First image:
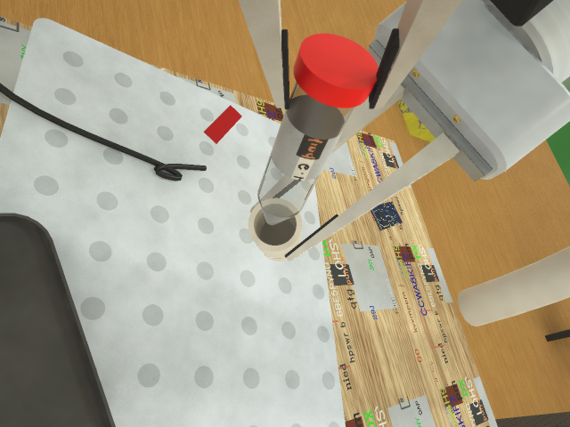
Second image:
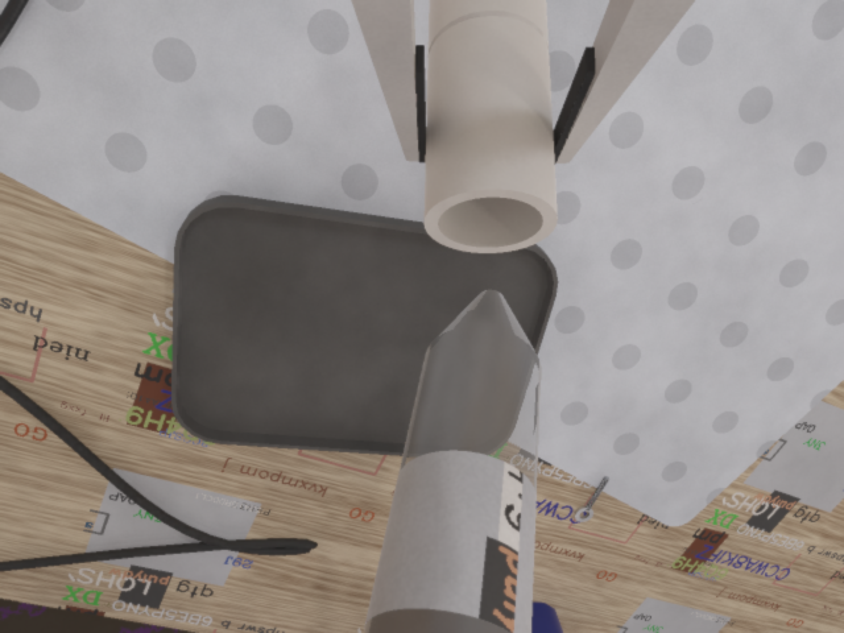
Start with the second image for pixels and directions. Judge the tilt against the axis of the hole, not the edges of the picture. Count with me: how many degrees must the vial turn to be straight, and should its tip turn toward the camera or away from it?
28 degrees, toward the camera.

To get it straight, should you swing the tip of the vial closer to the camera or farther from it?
closer

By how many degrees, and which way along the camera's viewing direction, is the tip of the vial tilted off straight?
28° away from the camera

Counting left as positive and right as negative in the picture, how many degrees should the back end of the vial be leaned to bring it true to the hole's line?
-5°

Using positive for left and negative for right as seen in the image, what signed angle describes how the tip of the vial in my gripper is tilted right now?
-5°

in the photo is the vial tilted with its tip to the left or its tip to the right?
right

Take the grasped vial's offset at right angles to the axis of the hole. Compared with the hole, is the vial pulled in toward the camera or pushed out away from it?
Pushed out

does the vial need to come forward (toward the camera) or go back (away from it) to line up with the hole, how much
forward, 1.6 mm

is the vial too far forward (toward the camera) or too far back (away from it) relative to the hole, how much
too far back, 1.6 mm
